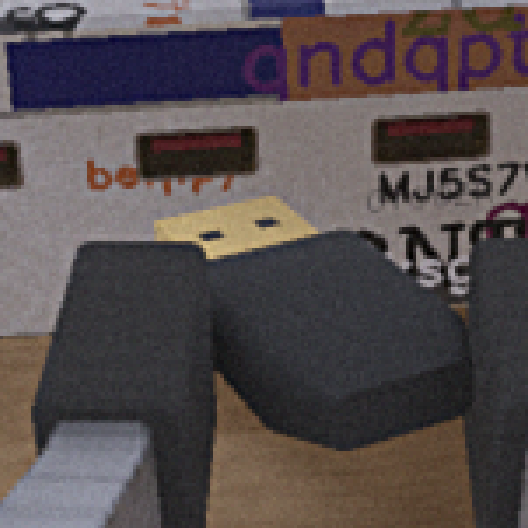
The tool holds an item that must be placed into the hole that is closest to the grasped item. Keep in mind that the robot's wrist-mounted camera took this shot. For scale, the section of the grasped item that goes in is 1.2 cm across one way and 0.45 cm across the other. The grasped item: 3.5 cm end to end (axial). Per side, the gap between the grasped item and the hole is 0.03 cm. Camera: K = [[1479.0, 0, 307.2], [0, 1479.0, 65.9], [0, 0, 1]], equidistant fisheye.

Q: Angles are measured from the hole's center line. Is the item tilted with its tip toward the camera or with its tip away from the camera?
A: It's tilted 3° with its tip away from the camera.
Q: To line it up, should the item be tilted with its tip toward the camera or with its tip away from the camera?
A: Tilt it 3° with its tip toward the camera.
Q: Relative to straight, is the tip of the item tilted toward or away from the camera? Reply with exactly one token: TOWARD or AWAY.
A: AWAY
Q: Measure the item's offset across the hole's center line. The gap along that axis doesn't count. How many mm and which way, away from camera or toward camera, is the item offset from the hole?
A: 4 mm toward the camera.
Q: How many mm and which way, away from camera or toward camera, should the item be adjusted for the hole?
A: 4 mm away from the camera.
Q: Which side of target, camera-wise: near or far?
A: Near.
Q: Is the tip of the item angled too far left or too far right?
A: Too far left
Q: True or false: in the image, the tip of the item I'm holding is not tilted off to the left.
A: False
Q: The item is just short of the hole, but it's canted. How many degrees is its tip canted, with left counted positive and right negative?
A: +19°
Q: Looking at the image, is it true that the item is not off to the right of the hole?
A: No
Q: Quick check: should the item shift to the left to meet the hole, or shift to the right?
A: It should shift to the left.
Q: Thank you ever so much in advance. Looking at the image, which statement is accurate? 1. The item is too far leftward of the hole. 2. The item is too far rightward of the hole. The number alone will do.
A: 2
